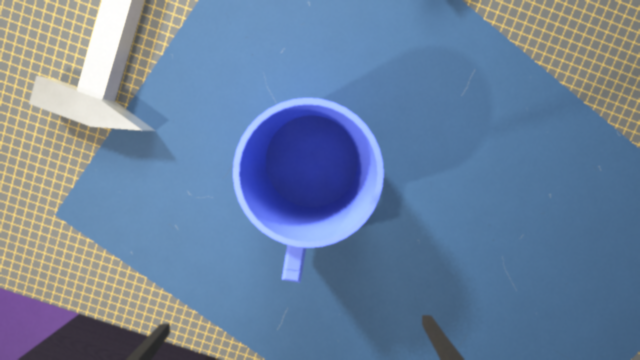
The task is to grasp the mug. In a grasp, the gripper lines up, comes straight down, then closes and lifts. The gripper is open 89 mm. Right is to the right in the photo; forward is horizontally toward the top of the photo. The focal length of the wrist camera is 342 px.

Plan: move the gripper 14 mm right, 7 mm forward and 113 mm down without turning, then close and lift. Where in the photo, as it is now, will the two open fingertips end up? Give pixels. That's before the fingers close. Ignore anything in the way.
(261, 225) and (393, 221)

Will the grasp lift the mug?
Yes
